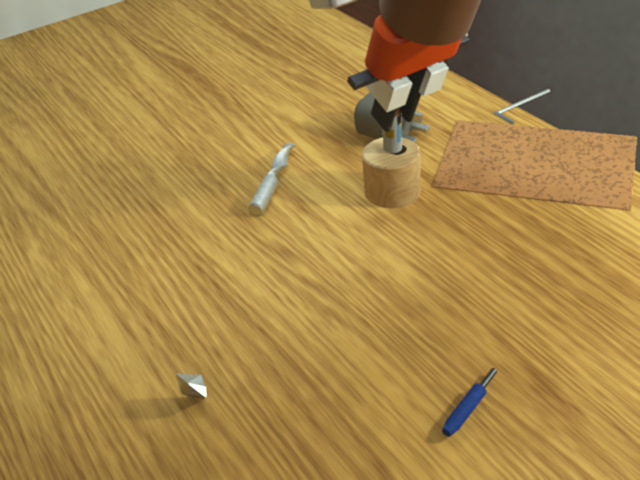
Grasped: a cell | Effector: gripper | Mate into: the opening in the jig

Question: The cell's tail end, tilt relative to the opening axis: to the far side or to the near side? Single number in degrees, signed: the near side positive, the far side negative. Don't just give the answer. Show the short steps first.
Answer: Tip at [392, 148]
10 mm back along its center line: [392, 137]
If it were straight, that would be at [392, 137]
The difference has a component of 0.1 px to the near side
At about 0.71 px/mm, that's 0.1 / 0.71 = 0.1 mm
Its tail end leans asin(0.1 / 10) = 1° that way, so its tip points to the far side
Answer: 1

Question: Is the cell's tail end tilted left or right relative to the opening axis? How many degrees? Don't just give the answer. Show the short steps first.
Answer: Tip at [392, 148]
10 mm back along its center line: [392, 137]
If it were straight, that would be at [392, 137]
The difference has a component of 0.2 px right
At about 1.32 px/mm, that's 0.2 / 1.32 = 0.2 mm
Its tail end leans asin(0.2 / 10) = 1° that way, so its tip points left
Answer: right, 1°
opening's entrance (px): [397, 149]
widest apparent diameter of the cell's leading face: 19 px
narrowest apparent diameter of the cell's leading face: 10 px
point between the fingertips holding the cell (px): [391, 117]
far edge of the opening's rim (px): [396, 144]
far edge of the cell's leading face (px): [392, 143]
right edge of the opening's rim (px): [406, 149]
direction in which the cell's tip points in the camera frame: [0.07, 0.76, 0.64]
